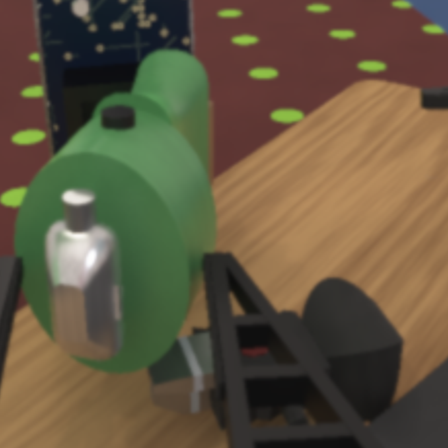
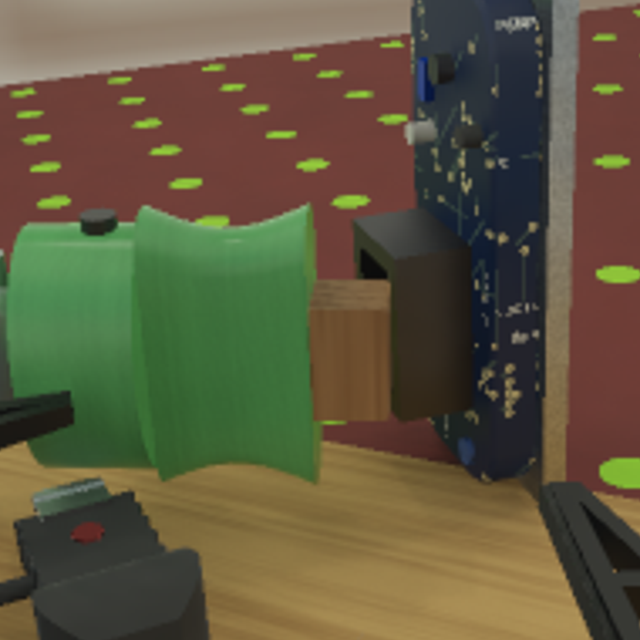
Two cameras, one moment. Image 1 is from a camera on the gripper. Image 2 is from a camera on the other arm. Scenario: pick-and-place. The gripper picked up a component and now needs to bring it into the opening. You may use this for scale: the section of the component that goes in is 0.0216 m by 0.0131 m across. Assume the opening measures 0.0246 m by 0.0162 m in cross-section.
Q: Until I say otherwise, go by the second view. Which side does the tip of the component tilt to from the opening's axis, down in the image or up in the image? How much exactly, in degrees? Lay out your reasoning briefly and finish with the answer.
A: Tip at (390, 350)
50 mm back along its center line: (115, 348)
If it were straight, that would be at (111, 401)
The difference has a component of 51.4 px up in the image
At about 5.67 px/mm, that's 51.4 / 5.67 = 9.1 mm
Its back end leans asin(9.1 / 50) = 10° that way, so its tip points down in the image
Answer: Down, 10 degrees
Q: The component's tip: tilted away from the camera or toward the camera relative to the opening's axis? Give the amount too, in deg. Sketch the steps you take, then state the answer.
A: If it were straight, the component would be seen about 73° from end-on
It's seen about 92° from end-on
Its back end leans 92 - 73 = 19° away from the camera, so its tip points toward the camera
Answer: Toward, 19 degrees
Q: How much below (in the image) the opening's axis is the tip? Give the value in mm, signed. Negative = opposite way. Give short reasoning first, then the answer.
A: Tip at (390, 350), opening at (376, 319)
Gap along the axis ≈ 3.3 mm
Pushed straight in, it lands at (407, 347)
Its miss has a component of 33.0 px down in the image
Scale that way ≈ 5.42 px/mm
Offset = 33.0 / 5.42 = 6.1 mm
Answer: 6.1
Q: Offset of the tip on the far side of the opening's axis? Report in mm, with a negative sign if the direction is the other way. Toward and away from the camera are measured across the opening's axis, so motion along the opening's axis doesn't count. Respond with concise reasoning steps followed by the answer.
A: The second view: tip at (390, 350), opening at (376, 319)
The first view: tip at (188, 138), opening at (118, 145)
Let g be the gap along the axis, d the offset away from the second view's camera, and s the offset downward in the second view
s ≈ 6.1 mm
In the second view it looks -1.5 mm out along the axis: 0.96 g + 0.28 d = -1.5
In the first view it looks 17.5 mm across the axis (right is positive): -0.91 d + 0.41 s = 17.5
Solving: g = 3.2 mm, d = -16.5 mm
Answer: -16.5
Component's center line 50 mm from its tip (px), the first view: (123, 234)
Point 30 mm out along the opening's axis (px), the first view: (124, 200)
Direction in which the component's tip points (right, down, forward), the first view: [0.27, -0.41, 0.87]
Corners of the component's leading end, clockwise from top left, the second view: (390, 283), (391, 384), (389, 417), (388, 312)
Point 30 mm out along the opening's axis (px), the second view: (223, 346)
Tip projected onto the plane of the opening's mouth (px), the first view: (187, 133)
